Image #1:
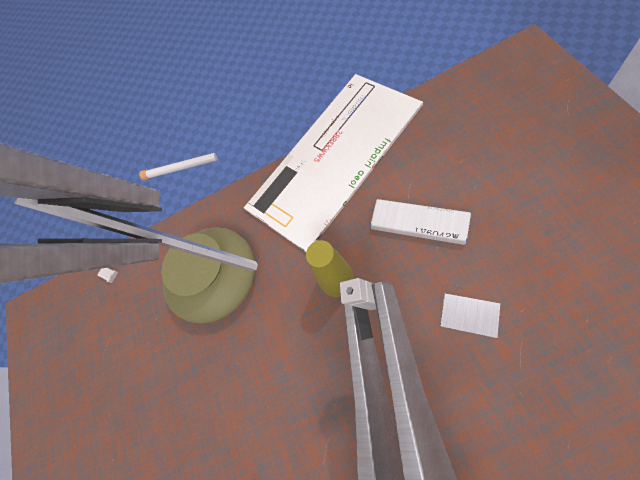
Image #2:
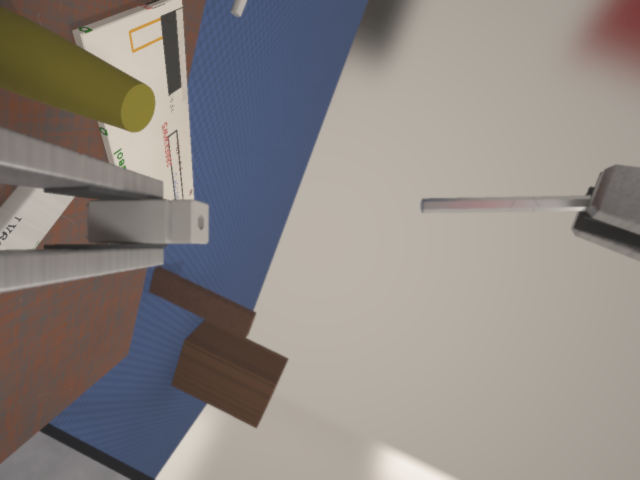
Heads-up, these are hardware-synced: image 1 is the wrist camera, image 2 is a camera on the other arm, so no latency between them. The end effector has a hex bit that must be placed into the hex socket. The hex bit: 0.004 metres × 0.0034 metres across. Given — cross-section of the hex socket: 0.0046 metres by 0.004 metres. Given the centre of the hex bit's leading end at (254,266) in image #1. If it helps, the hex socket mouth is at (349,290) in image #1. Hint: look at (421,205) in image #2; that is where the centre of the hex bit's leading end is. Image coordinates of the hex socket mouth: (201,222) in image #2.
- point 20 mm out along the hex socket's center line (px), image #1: (326,283)
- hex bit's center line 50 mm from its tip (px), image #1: (120,226)
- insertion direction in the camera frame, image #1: [0.60, 0.26, 0.76]
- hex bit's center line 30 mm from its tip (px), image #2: (539,203)
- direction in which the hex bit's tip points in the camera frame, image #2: [-1.00, 0.01, 0.07]
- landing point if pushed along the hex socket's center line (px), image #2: (202,207)
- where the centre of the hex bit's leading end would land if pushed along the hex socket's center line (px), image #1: (342,291)
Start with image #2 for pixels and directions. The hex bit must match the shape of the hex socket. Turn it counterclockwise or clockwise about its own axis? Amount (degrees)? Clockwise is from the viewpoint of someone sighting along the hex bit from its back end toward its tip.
Can't tell exactly from this view: somewhere between 24 degrees clockwise and 7 degrees counterclockwise. I'd look again from closer, or from another side.
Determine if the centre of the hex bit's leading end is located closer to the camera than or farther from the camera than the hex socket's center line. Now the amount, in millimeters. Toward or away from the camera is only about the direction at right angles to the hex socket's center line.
farther, 1.0 mm
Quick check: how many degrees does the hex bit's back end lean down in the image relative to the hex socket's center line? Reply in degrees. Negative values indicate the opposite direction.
-1
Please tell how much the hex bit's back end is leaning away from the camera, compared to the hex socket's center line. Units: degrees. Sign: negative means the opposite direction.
1
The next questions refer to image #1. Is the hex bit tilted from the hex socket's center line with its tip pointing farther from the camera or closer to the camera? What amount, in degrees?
closer, 1 degree
